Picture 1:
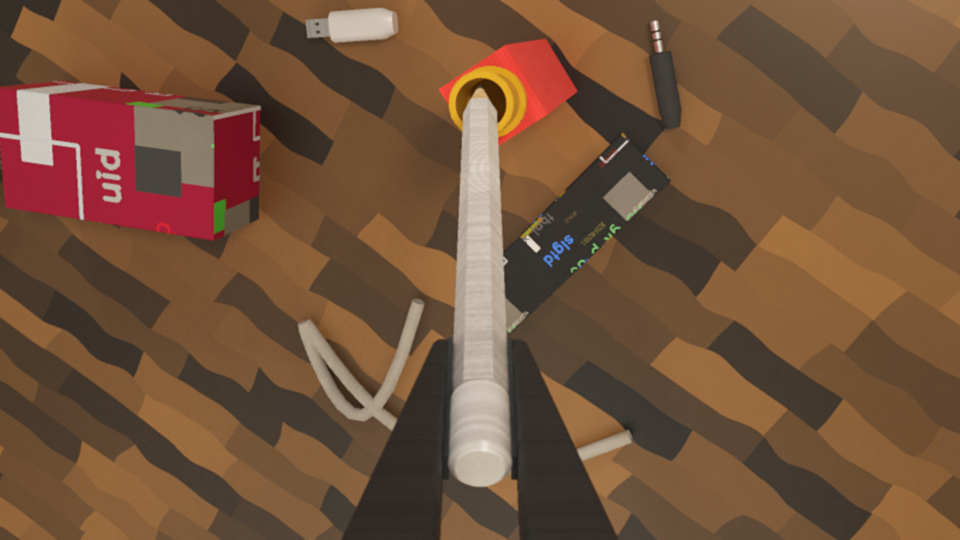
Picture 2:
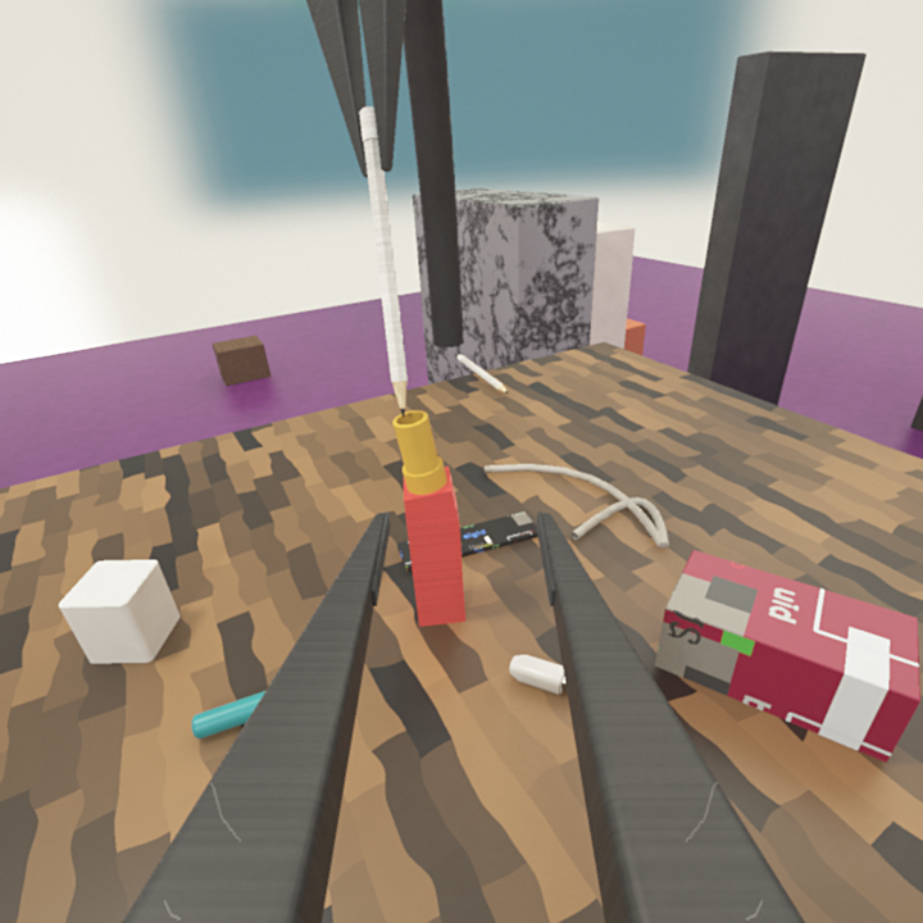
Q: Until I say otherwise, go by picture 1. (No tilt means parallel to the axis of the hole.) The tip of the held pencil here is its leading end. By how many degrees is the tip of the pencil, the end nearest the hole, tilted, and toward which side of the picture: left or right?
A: 5° to the left
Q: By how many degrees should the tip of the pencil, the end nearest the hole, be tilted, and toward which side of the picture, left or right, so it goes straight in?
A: 5° to the right
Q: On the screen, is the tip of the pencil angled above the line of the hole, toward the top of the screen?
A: Yes
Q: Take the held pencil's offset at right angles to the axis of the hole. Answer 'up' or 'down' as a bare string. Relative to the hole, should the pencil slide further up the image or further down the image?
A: down
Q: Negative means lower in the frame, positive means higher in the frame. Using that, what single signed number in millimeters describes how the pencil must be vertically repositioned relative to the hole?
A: -5.0 mm
